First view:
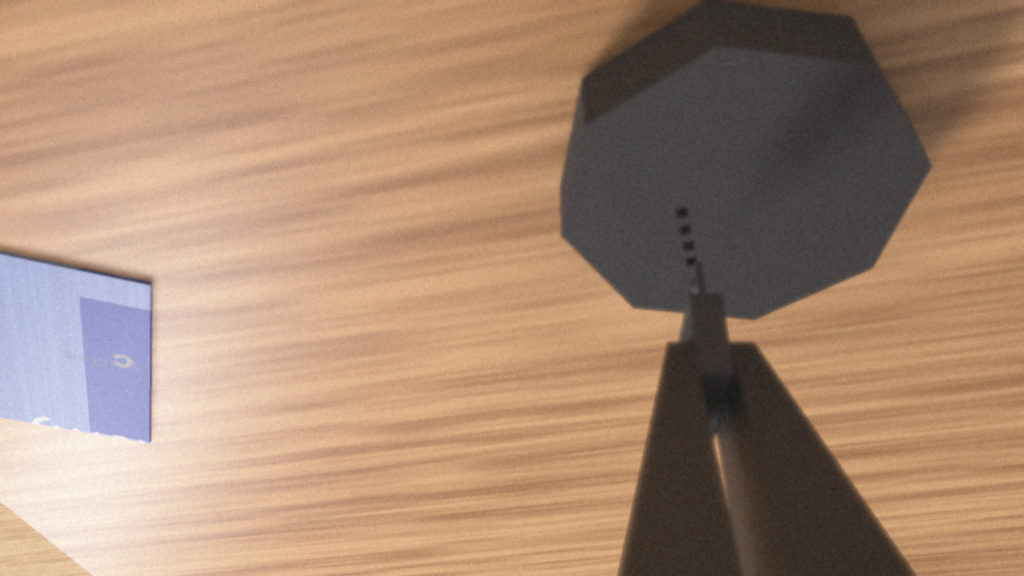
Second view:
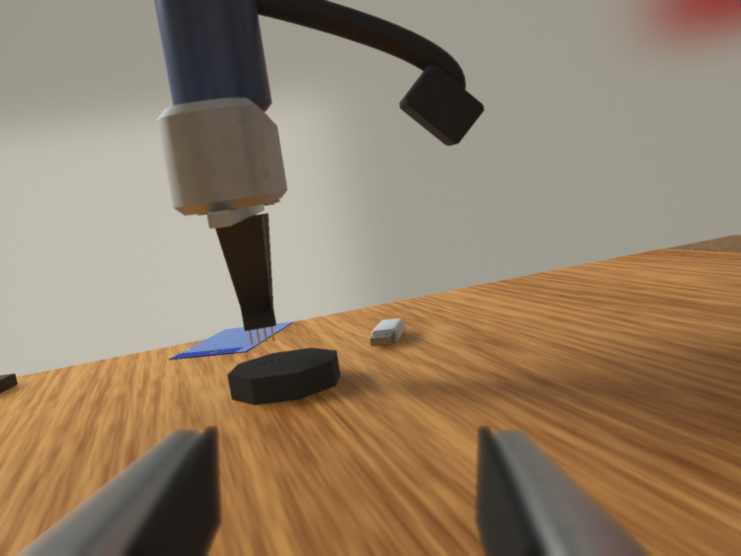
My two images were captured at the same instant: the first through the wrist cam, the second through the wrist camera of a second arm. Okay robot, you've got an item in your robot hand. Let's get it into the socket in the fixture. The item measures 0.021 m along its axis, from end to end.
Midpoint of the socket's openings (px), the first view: (687, 238)
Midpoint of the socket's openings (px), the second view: (269, 361)
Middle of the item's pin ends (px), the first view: (692, 289)
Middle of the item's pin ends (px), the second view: (263, 342)
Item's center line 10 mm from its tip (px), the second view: (259, 322)

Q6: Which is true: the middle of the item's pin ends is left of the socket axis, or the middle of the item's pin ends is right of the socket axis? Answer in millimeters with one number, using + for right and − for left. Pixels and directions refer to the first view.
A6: -1
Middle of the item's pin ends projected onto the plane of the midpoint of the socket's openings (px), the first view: (685, 244)

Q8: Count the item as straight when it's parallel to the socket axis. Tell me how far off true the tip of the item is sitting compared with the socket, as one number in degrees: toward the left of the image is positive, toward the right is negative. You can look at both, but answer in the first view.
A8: -1.6°

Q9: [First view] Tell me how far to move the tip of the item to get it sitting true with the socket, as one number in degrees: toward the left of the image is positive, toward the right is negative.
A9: 1.6°
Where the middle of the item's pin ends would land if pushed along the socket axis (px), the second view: (266, 362)

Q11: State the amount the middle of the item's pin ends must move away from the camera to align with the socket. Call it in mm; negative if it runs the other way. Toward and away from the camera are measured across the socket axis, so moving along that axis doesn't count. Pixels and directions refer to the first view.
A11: -1

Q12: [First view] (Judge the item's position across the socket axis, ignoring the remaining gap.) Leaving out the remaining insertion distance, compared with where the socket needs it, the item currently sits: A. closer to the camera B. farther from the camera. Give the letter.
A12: B
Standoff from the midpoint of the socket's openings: 10 mm
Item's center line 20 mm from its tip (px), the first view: (705, 401)

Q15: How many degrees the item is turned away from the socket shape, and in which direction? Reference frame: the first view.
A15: 15.8° clockwise

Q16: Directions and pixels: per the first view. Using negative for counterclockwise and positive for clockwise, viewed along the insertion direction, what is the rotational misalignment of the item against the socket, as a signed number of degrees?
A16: +15.8°
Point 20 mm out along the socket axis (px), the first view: (703, 338)

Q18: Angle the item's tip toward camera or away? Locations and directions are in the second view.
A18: away

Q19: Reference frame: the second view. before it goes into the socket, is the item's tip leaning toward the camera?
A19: yes
